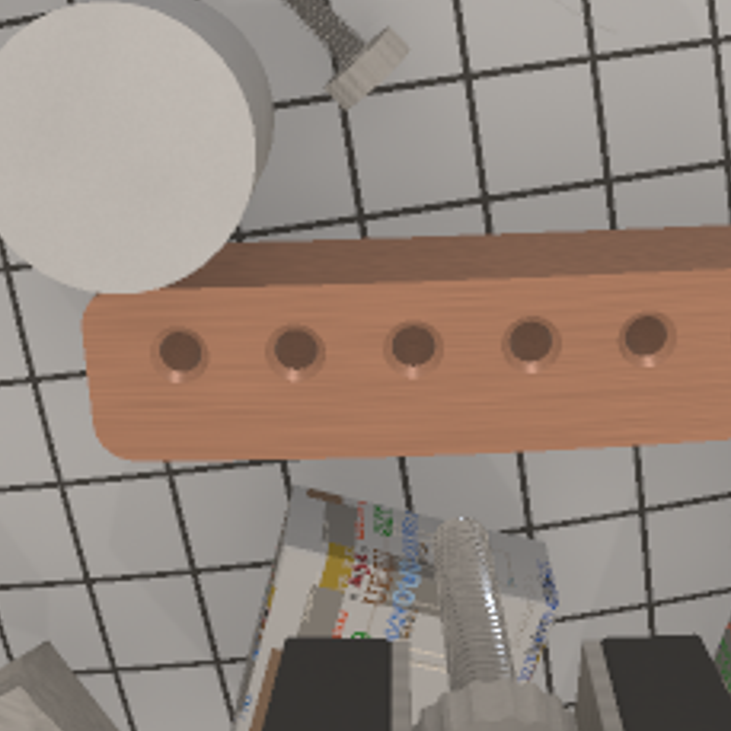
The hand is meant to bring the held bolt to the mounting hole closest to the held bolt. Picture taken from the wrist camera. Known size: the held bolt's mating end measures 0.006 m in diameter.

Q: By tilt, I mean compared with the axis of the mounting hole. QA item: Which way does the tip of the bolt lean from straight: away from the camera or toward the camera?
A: The tip leans 3° toward the camera.

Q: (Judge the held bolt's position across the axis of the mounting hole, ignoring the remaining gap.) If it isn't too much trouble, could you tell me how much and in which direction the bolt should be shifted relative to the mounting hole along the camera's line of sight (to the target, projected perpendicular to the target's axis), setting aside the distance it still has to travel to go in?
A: 2 mm away from the camera

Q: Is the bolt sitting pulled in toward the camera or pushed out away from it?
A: Pulled in toward the camera, 2 mm.

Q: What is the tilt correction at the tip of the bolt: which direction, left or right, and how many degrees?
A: Right, 2°

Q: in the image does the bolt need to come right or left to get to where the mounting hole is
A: left

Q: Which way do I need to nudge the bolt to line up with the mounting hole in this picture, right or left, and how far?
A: Left, 4 mm
